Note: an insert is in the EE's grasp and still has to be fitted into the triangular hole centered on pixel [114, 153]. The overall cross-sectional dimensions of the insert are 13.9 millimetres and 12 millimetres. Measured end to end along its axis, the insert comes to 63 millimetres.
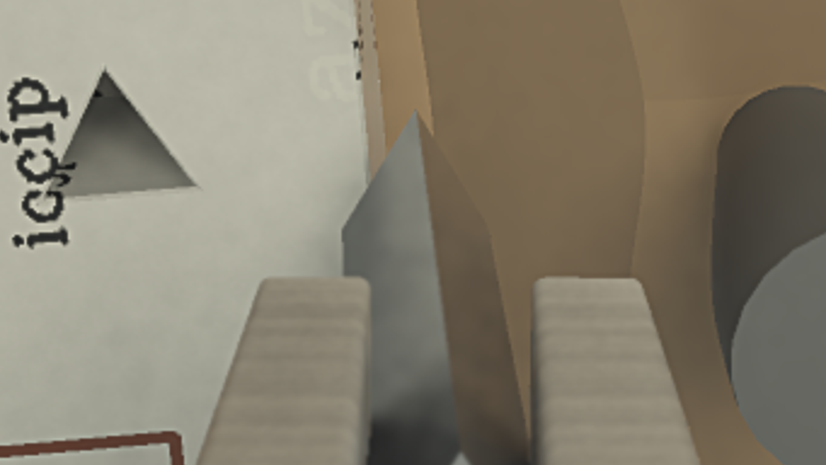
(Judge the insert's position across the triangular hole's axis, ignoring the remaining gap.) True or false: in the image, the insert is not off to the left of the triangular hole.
True
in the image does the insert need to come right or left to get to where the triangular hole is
left
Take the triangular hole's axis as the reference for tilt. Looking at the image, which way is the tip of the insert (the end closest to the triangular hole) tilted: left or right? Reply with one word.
left
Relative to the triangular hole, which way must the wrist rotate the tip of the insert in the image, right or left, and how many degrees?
Right, 3 degrees
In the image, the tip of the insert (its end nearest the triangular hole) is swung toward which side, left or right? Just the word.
left
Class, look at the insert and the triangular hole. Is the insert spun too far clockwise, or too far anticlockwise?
clockwise
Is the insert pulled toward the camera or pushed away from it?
pulled
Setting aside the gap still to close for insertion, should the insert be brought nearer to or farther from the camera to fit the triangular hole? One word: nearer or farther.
farther
